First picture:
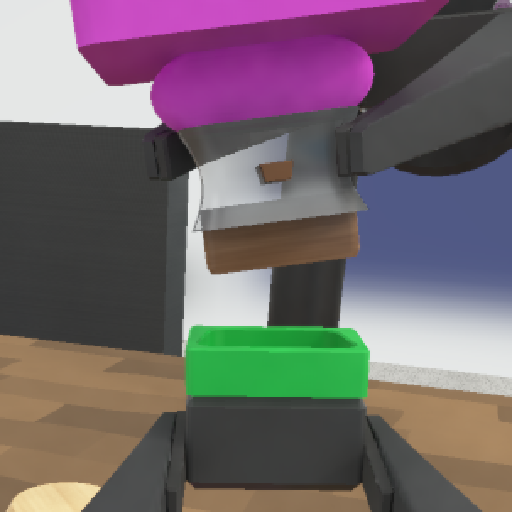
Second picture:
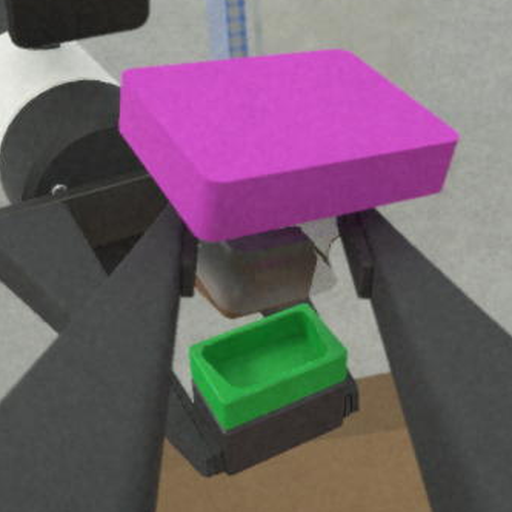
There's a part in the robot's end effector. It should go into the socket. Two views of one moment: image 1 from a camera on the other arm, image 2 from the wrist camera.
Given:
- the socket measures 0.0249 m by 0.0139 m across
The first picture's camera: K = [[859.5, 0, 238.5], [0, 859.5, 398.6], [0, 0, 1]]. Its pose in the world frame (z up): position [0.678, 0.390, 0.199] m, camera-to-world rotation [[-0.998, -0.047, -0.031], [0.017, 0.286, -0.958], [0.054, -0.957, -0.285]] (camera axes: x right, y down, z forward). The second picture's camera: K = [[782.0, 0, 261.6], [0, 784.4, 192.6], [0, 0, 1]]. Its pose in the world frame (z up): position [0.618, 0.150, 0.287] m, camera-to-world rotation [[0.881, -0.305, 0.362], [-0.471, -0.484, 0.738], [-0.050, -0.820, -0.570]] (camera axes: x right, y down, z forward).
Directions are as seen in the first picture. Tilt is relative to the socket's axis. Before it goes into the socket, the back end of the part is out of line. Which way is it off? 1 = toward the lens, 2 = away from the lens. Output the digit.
2
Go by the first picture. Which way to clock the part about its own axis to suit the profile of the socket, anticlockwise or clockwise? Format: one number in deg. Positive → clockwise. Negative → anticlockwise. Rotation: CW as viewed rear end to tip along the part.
1
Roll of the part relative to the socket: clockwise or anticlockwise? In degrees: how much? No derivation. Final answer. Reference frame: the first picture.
Anticlockwise, 1 degree
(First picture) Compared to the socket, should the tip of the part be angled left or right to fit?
Left.
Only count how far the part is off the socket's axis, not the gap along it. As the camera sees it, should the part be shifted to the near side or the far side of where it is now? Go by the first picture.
the far side
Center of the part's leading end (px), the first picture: (281, 263)
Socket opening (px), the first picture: (275, 337)
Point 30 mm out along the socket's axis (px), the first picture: (281, 146)
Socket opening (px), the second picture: (267, 348)
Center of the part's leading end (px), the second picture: (255, 291)
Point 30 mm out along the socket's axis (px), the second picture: (266, 231)
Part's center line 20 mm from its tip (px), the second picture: (270, 209)
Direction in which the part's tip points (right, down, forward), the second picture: [-0.14, 0.82, 0.55]
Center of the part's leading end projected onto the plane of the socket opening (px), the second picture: (256, 336)
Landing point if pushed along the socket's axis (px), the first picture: (279, 342)
